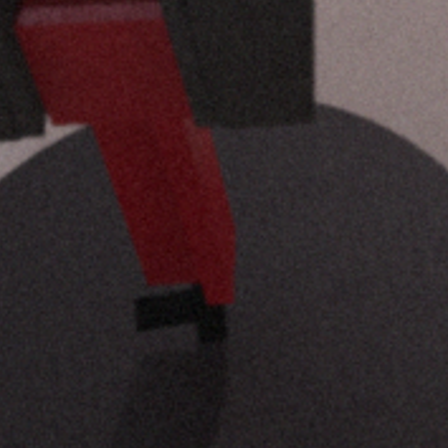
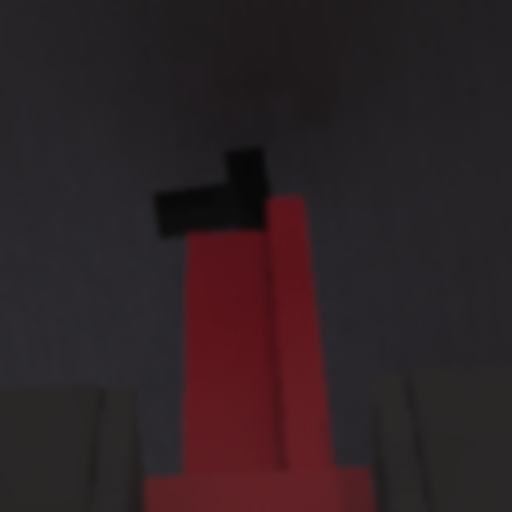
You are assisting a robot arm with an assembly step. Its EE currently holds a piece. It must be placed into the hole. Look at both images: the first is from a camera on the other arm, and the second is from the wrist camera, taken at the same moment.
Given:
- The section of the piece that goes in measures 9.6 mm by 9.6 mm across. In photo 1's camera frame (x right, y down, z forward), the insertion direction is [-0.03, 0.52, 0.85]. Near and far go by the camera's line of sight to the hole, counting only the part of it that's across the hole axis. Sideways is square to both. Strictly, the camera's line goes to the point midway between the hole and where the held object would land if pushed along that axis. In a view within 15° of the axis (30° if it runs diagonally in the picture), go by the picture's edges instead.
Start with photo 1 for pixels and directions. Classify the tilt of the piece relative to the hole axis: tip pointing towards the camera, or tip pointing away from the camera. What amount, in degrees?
1° towards
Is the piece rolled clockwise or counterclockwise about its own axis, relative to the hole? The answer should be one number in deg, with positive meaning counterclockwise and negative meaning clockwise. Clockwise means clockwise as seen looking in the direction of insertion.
-6
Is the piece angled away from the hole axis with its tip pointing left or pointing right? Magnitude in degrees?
1° left
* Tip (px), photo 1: [191, 268]
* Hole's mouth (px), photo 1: [180, 307]
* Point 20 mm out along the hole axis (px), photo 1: [150, 226]
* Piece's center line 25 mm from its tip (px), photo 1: [156, 151]
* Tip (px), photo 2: [246, 253]
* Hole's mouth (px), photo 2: [213, 208]
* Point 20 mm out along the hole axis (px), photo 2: [212, 329]
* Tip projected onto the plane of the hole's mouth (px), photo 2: [245, 202]
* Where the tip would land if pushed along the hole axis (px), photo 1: [203, 303]
